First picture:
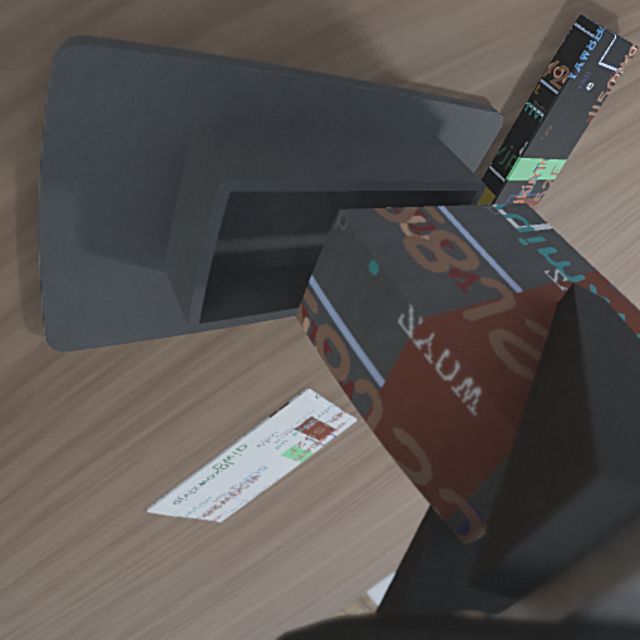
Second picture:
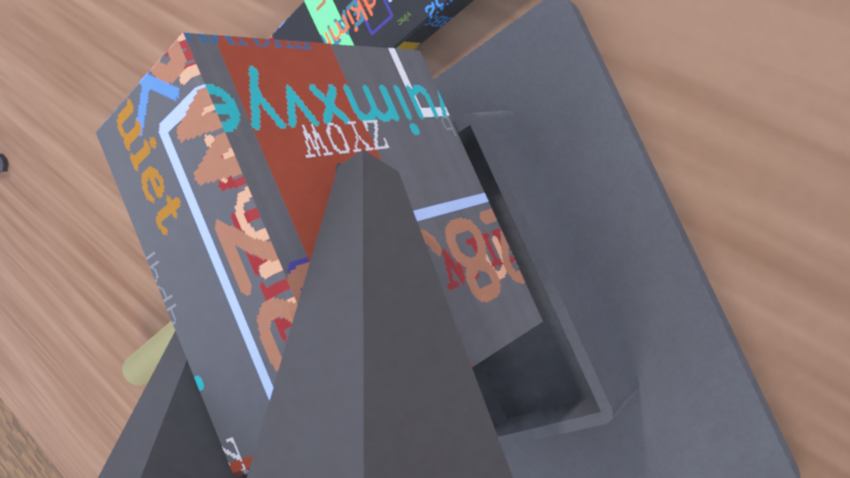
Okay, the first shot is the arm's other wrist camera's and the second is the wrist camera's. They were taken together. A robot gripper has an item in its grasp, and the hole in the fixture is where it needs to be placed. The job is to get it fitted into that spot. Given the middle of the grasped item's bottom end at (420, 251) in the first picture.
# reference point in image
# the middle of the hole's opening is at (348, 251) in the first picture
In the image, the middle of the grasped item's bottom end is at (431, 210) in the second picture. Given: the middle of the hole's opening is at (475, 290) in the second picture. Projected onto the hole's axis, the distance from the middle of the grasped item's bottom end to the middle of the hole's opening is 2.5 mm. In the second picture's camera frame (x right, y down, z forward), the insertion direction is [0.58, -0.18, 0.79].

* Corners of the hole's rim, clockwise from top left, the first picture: (230, 191), (478, 190), (423, 285), (198, 323)
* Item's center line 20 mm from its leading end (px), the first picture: (474, 313)
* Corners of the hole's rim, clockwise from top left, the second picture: (368, 188), (470, 124), (601, 412), (479, 441)
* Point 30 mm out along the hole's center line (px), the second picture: (385, 333)
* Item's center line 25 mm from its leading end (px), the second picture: (352, 231)
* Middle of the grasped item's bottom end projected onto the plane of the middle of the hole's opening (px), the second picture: (438, 209)
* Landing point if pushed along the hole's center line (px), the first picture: (414, 244)
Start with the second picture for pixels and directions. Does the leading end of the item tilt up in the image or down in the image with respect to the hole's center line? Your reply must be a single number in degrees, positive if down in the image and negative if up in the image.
0.0
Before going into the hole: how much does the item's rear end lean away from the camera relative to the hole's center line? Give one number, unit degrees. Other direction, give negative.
-0.2
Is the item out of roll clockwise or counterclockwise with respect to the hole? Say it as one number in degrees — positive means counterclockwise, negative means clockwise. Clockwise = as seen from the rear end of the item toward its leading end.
0.0
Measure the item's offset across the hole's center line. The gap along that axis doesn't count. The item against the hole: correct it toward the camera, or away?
toward the camera
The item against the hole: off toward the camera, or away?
away
